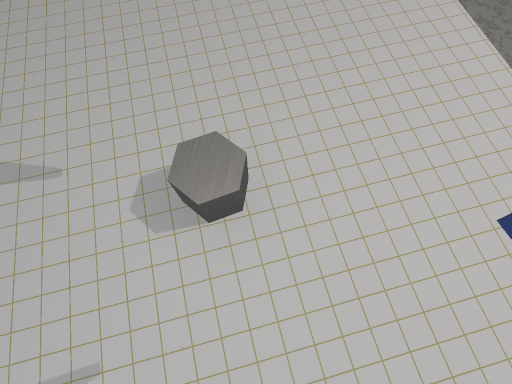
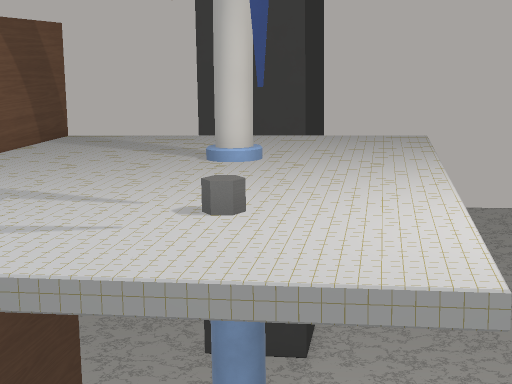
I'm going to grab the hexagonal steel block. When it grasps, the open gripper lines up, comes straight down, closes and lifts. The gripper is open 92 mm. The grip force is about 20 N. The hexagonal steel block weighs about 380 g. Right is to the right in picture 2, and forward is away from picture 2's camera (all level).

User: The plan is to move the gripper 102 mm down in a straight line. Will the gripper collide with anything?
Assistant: No.
